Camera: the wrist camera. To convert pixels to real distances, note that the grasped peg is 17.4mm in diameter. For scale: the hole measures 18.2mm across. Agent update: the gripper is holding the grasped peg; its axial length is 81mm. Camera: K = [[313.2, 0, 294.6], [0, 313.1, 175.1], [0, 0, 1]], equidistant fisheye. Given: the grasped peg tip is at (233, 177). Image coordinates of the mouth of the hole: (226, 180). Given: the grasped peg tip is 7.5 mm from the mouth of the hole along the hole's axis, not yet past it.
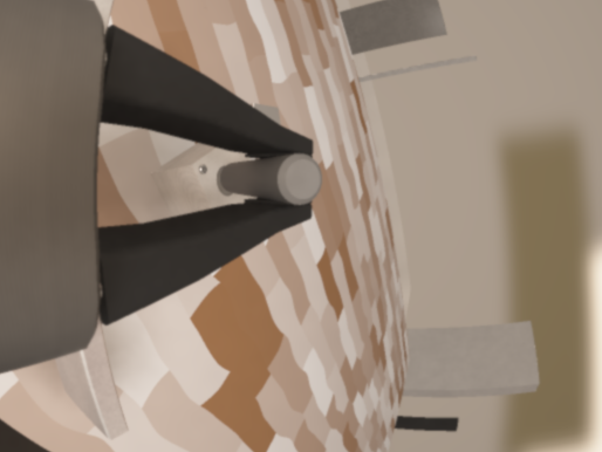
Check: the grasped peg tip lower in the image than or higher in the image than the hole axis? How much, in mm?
1 mm higher
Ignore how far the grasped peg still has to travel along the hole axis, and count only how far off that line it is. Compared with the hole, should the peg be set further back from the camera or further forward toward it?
Further back
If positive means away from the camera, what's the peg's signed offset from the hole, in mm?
-2 mm
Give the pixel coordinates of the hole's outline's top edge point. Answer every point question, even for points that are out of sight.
(224, 165)
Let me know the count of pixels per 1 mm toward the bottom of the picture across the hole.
1.7
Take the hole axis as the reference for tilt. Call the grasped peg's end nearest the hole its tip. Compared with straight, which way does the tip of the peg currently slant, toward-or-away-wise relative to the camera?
Away from the camera
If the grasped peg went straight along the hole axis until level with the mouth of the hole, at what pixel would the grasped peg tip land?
(223, 179)
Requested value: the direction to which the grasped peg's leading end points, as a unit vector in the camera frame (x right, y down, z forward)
[-0.47, 0.00, 0.88]
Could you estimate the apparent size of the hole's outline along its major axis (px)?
31
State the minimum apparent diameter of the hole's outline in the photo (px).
20
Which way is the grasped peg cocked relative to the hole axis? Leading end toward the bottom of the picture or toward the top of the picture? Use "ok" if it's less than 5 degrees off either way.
ok
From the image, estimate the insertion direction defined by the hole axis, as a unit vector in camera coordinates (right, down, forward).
[-0.88, 0.12, 0.46]
